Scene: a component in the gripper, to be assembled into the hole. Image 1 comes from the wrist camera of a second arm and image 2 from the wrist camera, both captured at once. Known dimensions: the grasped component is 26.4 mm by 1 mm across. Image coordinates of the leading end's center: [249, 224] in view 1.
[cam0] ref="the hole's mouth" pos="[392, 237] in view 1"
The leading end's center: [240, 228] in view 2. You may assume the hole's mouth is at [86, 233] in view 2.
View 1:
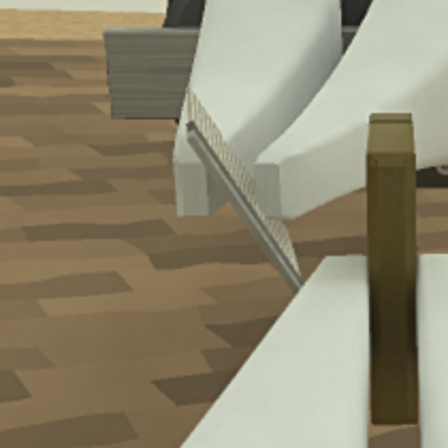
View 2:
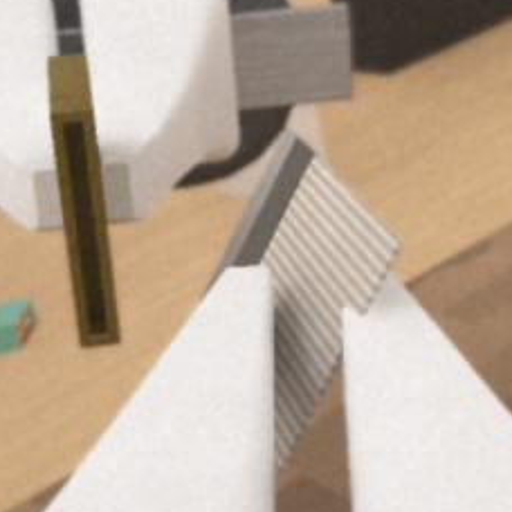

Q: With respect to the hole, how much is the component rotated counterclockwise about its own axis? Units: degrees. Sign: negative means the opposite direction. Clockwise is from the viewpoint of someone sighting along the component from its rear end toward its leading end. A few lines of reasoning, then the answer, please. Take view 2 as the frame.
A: Across its leading end, its midline runs from [193, 323] to [289, 129]
Matched to the hole, that would run from [247, 326] to [232, 122]
So it's rolled about 31° clockwise
Answer: -31

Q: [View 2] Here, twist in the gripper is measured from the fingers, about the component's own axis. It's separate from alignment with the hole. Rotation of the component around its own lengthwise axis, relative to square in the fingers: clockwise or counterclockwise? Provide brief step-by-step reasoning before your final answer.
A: Across its leading end, its midline runs from [193, 323] to [289, 129]
Square in the fingers, that would run from [246, 327] to [233, 122]
So it's rolled about 30° clockwise
Answer: Clockwise

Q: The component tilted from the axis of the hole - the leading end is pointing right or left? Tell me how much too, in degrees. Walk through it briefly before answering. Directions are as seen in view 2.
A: Leading end at [240, 228]
30 mm back along its center line: [319, 335]
If it were straight, that would be at [278, 344]
The difference has a component of 42.4 px right
At about 9.96 px/mm, that's 42.4 / 9.96 = 4.3 mm
Its rear end leans asin(4.3 / 30) = 8° that way, so its leading end points left
Answer: 8° left

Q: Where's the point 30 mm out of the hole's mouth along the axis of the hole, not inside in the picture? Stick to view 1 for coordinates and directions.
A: [392, 182]

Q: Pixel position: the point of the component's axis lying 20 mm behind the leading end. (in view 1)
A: [243, 186]

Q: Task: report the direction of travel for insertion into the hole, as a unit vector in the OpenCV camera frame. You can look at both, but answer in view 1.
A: [0.00, 0.32, -0.95]

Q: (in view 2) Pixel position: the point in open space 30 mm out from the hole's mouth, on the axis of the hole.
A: [97, 349]

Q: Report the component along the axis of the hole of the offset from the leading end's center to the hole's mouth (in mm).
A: 4.8

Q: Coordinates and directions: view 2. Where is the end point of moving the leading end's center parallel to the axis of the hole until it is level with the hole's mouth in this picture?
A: [235, 212]

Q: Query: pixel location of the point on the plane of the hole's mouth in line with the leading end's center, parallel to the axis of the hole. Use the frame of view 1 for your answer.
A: [246, 234]

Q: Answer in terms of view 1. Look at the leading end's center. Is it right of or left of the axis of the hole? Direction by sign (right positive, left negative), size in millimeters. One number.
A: -17.6

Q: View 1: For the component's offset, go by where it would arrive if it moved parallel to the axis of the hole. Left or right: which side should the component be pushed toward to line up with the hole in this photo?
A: right
